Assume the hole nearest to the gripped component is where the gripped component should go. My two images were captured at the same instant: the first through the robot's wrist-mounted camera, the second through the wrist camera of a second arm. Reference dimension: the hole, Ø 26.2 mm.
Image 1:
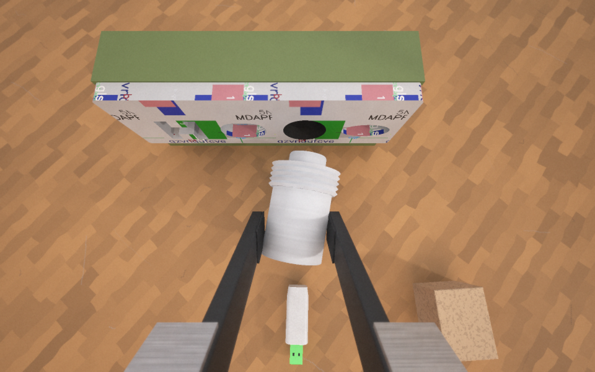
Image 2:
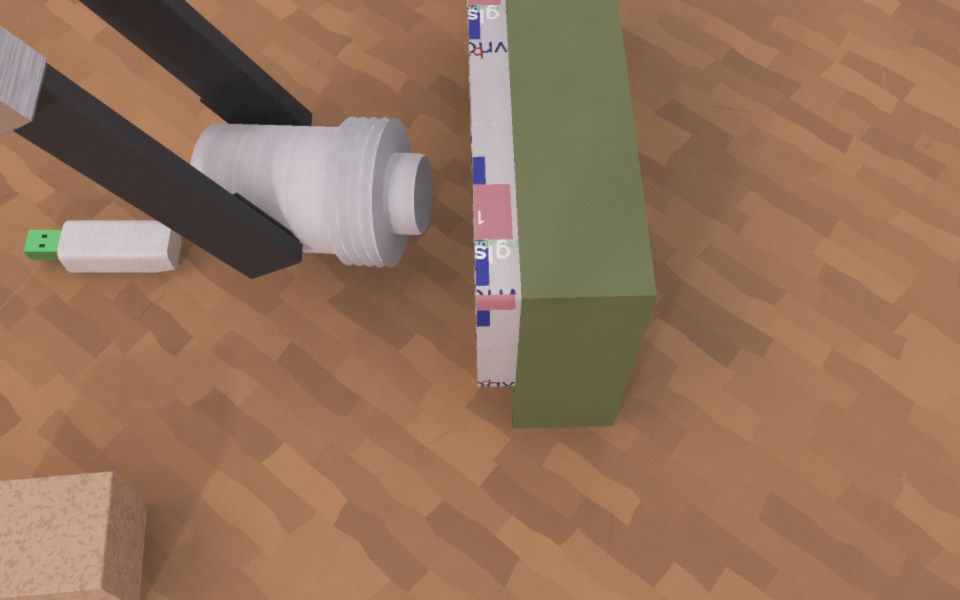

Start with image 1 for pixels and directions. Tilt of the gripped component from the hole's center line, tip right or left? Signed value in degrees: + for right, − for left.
10

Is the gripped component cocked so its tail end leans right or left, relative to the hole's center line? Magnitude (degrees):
10° left

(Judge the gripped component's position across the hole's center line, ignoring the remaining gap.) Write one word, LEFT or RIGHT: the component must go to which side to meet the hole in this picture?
LEFT

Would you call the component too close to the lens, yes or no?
No

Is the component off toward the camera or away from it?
away

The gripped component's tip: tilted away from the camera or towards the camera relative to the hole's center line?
Towards

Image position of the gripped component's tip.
(308, 155)

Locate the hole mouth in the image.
(304, 130)

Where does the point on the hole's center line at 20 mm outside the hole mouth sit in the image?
(304, 161)

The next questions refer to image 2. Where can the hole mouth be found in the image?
(472, 173)

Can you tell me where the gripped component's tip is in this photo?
(423, 194)

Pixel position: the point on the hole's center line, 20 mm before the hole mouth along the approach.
(400, 175)

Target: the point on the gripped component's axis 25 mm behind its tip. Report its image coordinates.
(340, 191)

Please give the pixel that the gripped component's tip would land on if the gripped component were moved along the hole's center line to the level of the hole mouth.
(472, 193)

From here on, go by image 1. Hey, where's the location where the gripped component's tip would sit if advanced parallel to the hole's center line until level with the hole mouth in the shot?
(308, 135)

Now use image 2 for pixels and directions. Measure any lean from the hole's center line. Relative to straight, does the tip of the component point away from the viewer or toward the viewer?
toward

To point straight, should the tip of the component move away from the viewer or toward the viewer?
away
